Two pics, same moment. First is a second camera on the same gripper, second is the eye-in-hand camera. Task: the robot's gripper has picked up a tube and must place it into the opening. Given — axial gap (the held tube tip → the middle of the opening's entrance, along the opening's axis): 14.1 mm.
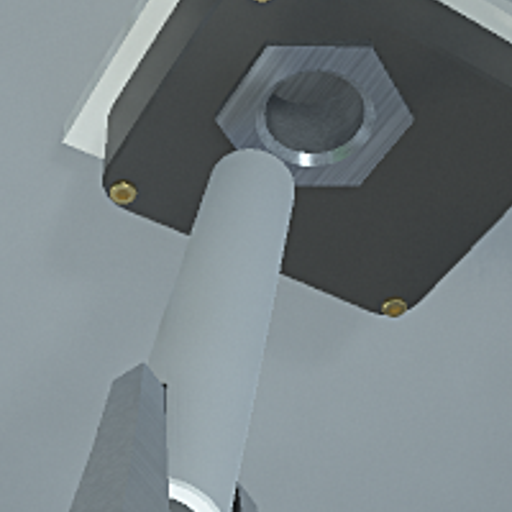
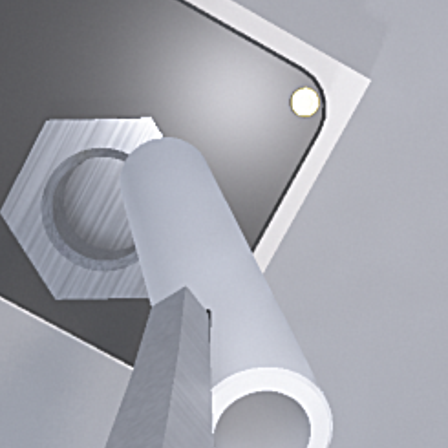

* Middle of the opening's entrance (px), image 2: (102, 210)
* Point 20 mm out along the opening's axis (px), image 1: (324, 182)
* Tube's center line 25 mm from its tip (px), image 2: (182, 227)
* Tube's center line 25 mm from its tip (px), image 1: (235, 250)
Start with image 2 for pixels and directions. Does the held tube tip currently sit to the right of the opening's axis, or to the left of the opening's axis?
Right
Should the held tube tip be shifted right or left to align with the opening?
Left
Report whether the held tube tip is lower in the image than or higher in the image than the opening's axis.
Higher
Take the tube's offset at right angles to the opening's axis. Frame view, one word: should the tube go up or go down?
down
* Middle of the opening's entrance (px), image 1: (315, 119)
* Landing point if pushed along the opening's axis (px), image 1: (249, 143)
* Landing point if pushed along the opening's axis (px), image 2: (169, 176)
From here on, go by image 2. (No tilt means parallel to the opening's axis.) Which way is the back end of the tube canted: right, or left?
It's canted right.
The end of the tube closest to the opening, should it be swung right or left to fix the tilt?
It should be swung right.
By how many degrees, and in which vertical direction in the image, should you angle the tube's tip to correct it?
13° down
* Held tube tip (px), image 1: (252, 188)
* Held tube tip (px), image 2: (165, 181)
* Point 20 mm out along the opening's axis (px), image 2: (91, 220)
